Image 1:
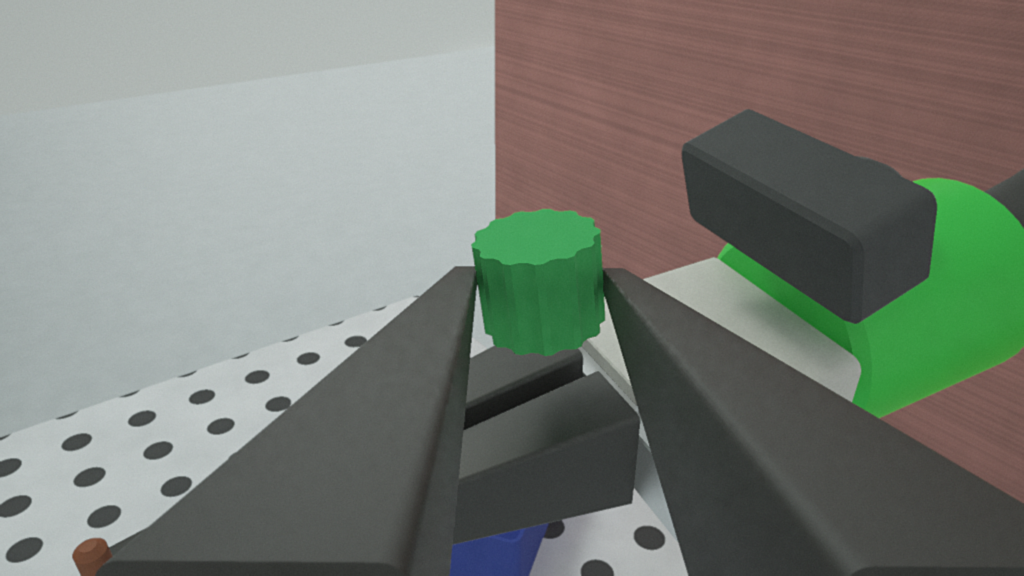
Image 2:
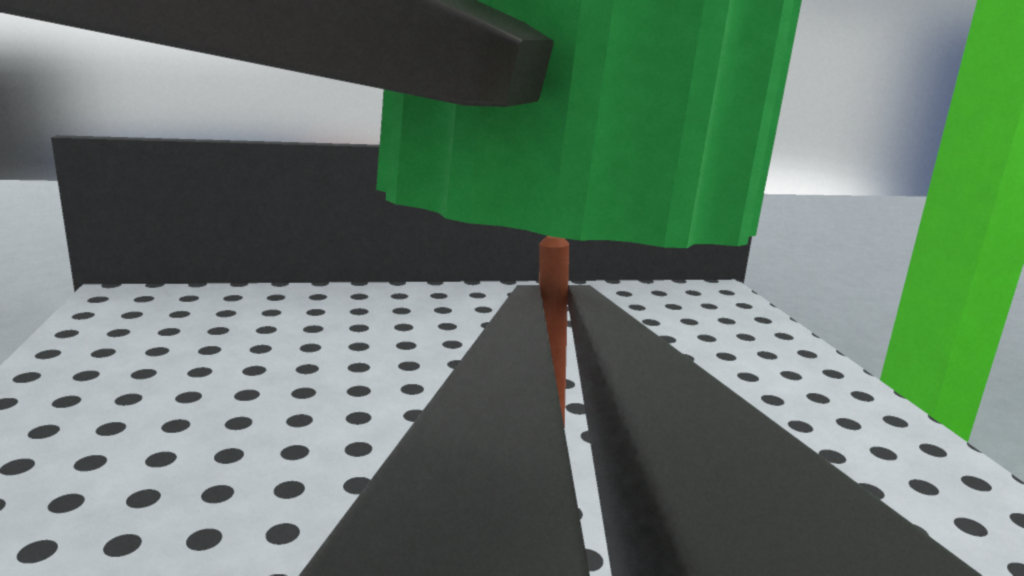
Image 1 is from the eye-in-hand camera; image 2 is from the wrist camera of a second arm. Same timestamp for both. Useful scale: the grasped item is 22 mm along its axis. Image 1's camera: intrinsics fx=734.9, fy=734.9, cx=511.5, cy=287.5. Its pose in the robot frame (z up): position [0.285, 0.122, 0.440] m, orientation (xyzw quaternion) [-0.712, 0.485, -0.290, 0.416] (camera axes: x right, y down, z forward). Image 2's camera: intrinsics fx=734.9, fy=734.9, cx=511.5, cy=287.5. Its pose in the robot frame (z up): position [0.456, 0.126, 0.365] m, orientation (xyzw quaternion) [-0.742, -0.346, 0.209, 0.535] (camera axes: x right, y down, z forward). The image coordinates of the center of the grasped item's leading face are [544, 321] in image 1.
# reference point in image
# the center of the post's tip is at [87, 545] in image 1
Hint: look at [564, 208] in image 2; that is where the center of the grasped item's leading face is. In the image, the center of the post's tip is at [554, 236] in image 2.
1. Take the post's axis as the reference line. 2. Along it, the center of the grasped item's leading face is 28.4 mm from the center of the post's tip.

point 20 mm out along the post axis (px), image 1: [55, 475]
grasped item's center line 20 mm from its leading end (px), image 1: [535, 241]
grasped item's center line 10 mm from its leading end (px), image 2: [582, 68]
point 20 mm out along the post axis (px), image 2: [556, 142]
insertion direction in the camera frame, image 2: [0.00, 0.95, 0.32]
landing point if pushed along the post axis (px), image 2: [557, 530]
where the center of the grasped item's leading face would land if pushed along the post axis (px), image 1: [539, 415]
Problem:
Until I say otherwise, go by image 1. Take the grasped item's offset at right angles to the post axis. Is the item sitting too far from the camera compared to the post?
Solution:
Yes
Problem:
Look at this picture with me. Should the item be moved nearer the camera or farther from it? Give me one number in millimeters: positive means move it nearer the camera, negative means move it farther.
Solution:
+10 mm
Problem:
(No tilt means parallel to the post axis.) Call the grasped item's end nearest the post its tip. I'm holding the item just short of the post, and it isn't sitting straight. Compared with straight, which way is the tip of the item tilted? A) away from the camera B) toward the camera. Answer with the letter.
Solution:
B
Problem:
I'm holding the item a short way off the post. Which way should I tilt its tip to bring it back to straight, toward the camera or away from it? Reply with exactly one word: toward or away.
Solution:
away
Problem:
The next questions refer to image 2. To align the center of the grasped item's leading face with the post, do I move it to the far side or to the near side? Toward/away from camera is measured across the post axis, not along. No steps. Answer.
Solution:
far side
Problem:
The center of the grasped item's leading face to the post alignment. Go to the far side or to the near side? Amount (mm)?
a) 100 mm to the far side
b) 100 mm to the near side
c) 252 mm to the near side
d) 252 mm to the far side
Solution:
a
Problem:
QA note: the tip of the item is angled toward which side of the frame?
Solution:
Left
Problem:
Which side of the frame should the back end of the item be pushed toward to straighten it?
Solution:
Left
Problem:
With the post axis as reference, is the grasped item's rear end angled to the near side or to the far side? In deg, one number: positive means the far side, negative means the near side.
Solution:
5
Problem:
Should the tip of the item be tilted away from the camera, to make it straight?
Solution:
Yes
